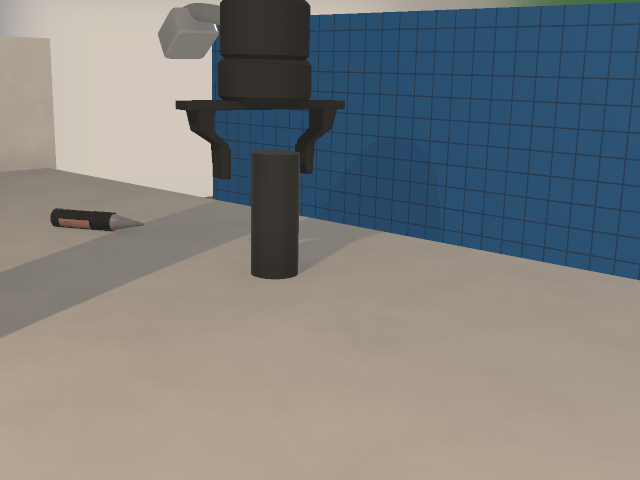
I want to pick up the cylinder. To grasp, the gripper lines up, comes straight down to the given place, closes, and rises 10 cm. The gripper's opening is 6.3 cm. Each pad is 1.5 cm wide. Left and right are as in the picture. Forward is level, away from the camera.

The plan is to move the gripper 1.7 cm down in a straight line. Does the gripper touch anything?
No.
